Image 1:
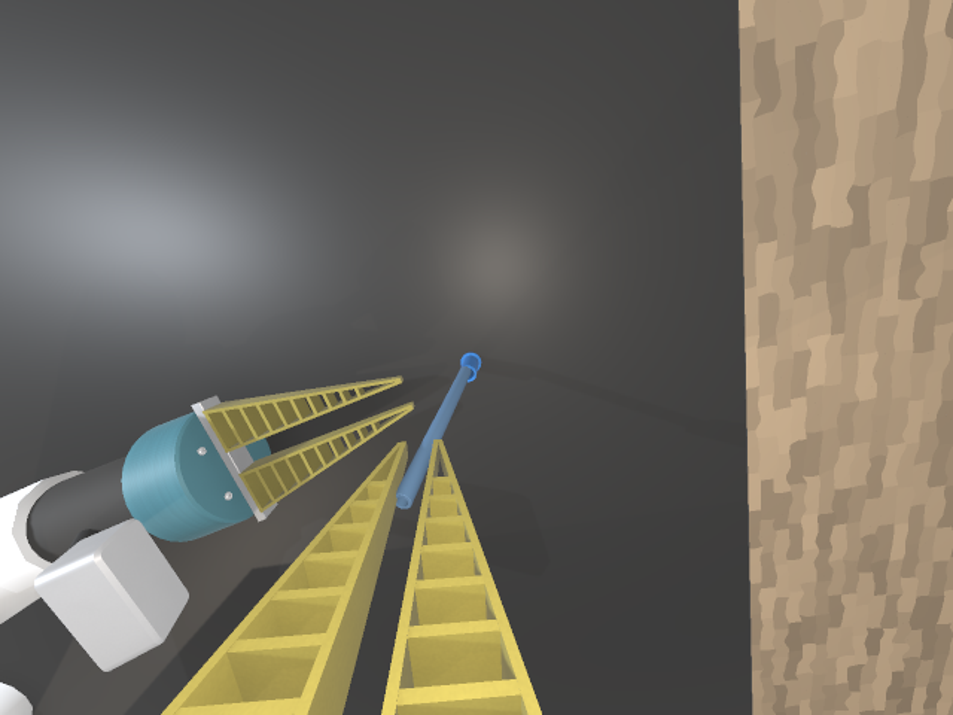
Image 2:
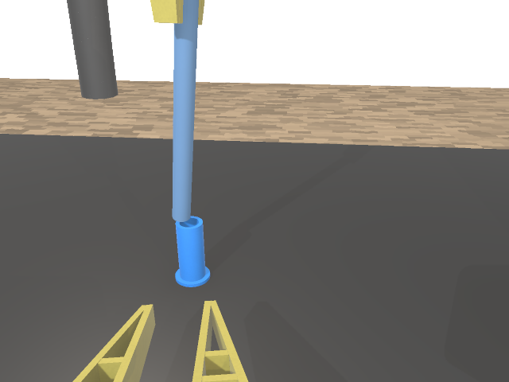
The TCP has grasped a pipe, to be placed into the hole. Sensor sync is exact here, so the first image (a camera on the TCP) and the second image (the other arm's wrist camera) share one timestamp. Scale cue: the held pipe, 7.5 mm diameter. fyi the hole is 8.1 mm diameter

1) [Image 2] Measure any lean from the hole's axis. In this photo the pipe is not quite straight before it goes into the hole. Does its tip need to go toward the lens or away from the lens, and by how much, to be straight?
Toward the lens, 11.1°
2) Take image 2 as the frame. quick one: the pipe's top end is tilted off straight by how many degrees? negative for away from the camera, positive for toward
+11.1°
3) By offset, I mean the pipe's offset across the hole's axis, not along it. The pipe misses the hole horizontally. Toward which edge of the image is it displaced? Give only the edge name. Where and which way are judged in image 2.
left
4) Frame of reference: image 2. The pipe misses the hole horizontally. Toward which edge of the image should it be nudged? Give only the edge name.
right
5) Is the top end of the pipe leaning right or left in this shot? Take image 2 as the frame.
Right.
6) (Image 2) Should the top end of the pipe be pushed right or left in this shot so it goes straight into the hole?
Left.
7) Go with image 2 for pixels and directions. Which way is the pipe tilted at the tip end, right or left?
Left
